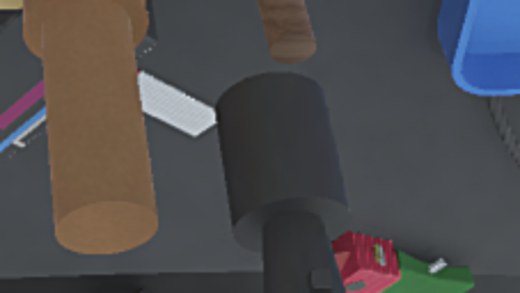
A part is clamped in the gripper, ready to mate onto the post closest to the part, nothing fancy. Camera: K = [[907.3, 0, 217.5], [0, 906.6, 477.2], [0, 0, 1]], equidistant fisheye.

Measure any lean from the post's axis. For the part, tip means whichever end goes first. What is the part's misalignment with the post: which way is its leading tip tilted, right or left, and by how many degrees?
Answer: Right, 1.6 degrees
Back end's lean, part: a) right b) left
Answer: b
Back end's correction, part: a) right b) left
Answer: a
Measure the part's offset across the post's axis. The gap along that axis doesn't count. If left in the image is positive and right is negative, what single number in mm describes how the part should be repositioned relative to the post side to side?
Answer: -4.5 mm
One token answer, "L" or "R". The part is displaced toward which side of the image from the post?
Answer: L
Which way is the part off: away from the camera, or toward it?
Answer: away
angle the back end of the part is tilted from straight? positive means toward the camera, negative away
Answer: -1.5°
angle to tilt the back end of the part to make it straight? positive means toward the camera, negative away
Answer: +1.5°
